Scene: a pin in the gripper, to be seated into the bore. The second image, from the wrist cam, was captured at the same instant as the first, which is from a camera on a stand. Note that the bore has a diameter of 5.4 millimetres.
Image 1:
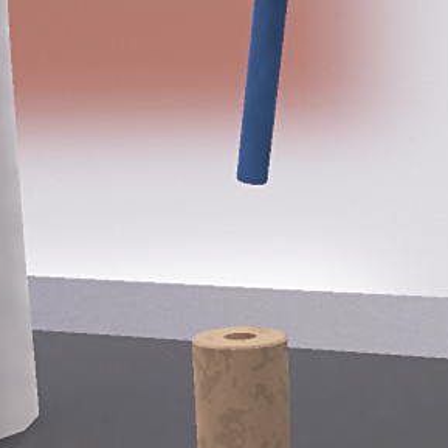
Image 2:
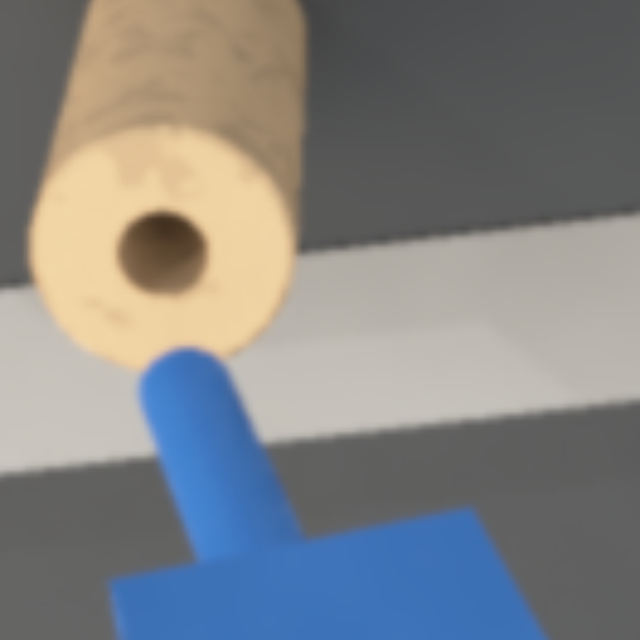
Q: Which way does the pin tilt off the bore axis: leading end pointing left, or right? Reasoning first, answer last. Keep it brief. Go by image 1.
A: Leading end at (251, 181)
20 mm back along its center line: (266, 46)
If it were straight, that would be at (246, 44)
The difference has a component of 19.2 px right
At about 6.77 px/mm, that's 19.2 / 6.77 = 2.8 mm
Its tail end leans asin(2.8 / 20) = 8° that way, so its leading end points left
=> Left
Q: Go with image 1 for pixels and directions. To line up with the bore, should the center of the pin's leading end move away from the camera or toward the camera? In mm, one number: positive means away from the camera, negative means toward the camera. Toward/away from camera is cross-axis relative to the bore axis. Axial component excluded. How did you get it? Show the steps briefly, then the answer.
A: Image 1: leading end at (251, 181), bore at (239, 336)
Image 2: leading end at (185, 388), bore at (162, 253)
Let g be the gap along the axis, d the offset away from image 1's camera, and s the offset to the right in image 1
s ≈ 2.8 mm
In image 1 it looks 23.6 mm out along the axis: 0.98 g + 0.21 d = 23.6
In image 2 it looks 2.1 mm across the axis (right is positive): -0.8 d + 0.6 s = 2.1
Solving: g = 24.2 mm, d = -0.5 mm
=> 0.5
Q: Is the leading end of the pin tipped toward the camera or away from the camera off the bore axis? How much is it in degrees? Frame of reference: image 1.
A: 8° away
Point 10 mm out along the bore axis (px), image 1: (237, 273)
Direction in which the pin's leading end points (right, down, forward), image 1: [-0.14, 0.90, 0.42]
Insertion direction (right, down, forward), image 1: [0.02, 0.95, 0.30]
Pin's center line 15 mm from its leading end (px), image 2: (234, 509)
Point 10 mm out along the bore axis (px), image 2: (153, 316)
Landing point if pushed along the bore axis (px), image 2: (204, 228)
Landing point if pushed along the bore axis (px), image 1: (257, 336)
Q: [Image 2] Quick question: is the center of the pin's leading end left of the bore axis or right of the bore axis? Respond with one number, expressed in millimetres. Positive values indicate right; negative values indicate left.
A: 2.2
